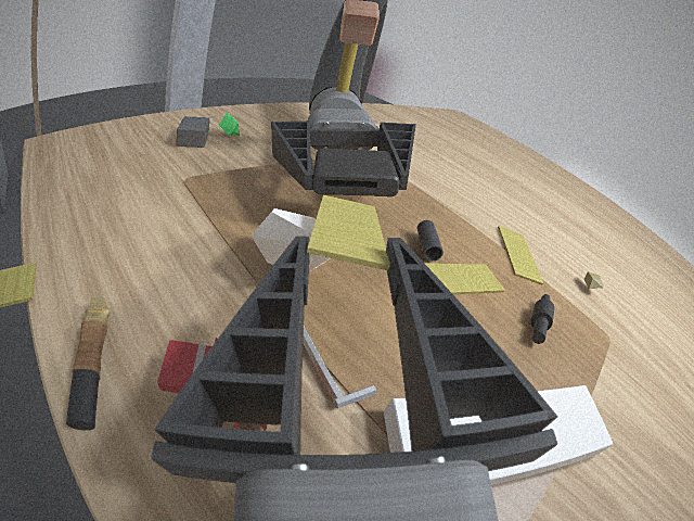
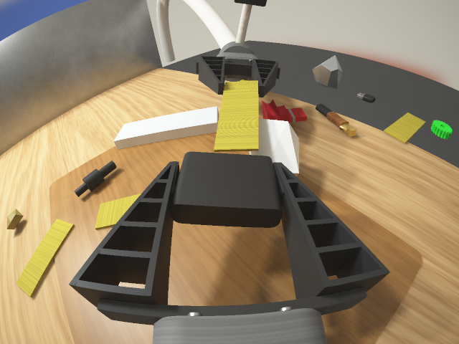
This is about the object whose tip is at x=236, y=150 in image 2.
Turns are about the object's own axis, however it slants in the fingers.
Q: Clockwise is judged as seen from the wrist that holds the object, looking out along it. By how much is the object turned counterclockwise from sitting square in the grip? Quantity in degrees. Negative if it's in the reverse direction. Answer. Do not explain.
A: -11
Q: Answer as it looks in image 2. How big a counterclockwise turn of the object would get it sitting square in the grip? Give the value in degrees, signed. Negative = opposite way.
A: -11
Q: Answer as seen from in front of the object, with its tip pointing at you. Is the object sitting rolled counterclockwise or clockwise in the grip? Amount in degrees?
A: counterclockwise, 11 degrees
